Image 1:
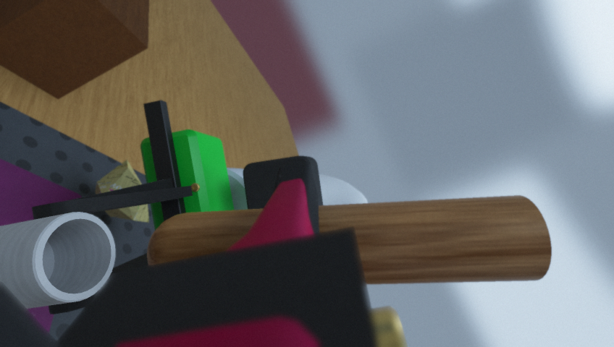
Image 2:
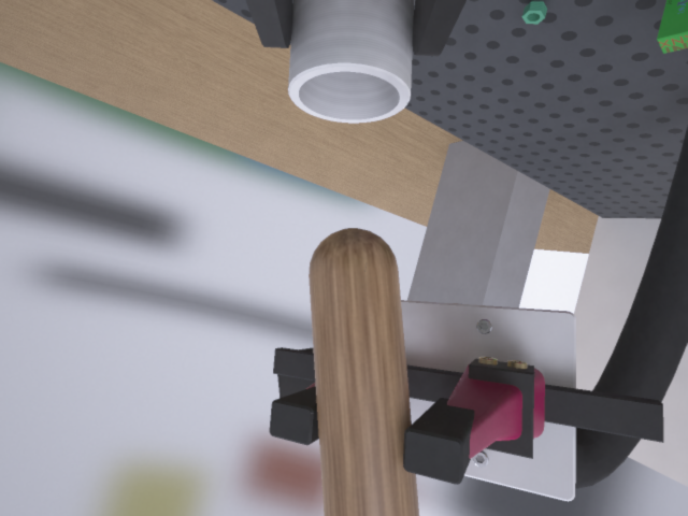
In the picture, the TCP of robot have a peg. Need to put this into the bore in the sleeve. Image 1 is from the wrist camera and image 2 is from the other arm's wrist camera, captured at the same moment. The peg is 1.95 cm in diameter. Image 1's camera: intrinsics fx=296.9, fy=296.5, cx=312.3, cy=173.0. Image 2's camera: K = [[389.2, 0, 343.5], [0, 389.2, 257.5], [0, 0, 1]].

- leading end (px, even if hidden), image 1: (155, 250)
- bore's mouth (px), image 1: (80, 254)
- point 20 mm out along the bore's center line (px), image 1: (140, 244)
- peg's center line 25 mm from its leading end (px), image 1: (244, 247)
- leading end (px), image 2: (350, 229)
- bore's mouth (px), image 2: (349, 98)
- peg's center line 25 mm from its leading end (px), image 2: (358, 344)
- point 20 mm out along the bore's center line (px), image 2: (344, 191)
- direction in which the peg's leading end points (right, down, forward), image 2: [-0.07, -0.99, 0.09]
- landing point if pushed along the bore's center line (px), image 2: (355, 108)
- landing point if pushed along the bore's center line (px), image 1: (68, 264)
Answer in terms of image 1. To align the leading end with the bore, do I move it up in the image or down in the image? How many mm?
2.2 mm up
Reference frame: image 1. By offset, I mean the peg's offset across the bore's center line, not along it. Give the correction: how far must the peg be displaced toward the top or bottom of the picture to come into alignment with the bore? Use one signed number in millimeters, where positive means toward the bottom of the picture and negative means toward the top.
-2.2 mm
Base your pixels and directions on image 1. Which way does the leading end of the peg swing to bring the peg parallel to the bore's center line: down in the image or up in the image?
down
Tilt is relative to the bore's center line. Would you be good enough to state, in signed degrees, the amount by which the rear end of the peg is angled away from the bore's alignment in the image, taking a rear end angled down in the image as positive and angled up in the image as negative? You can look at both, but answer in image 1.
+6.6°
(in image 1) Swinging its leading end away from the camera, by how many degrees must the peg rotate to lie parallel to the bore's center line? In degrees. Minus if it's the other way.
+2.9
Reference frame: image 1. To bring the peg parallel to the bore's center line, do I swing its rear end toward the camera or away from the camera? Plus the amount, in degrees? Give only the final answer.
2.9° toward
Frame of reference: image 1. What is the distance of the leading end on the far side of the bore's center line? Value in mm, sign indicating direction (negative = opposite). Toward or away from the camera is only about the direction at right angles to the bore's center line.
-4.0
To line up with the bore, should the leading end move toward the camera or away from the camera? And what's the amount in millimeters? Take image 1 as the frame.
4.0 mm away
